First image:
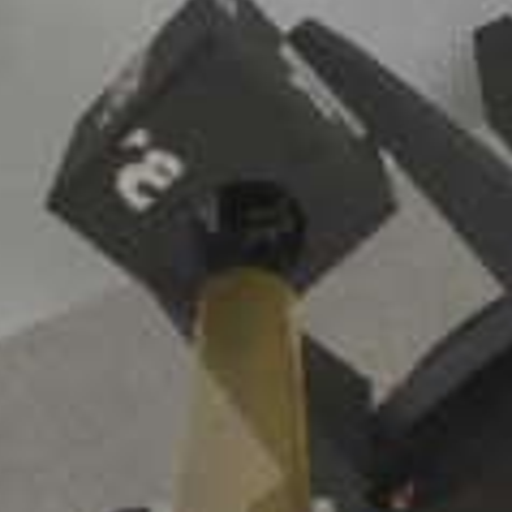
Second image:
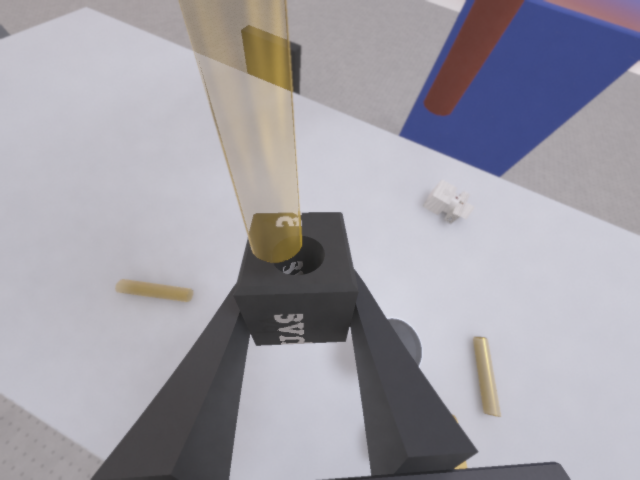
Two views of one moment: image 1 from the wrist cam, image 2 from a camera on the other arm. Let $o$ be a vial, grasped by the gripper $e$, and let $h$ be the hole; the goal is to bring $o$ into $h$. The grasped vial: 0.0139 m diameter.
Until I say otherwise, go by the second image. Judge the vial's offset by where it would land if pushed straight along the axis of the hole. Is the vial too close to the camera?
Yes.
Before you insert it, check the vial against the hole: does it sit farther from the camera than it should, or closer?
Closer
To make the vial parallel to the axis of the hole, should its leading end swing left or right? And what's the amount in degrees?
1° left
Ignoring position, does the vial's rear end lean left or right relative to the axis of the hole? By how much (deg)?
1° left
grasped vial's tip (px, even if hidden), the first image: [247, 307]
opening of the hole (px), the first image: [250, 234]
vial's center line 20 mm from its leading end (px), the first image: [246, 389]
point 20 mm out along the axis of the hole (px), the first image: [251, 304]
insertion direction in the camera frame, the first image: [-0.05, -0.56, 0.82]
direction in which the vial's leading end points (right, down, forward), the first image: [-0.04, -0.57, 0.82]
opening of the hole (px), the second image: [298, 253]
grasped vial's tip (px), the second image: [277, 245]
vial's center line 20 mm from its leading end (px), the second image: [266, 180]
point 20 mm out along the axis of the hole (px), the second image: [294, 201]
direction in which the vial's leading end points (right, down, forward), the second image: [-0.01, 0.71, 0.70]
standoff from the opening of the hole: 8.7 mm
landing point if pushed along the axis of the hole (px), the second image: [280, 265]
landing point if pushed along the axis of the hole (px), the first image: [247, 277]
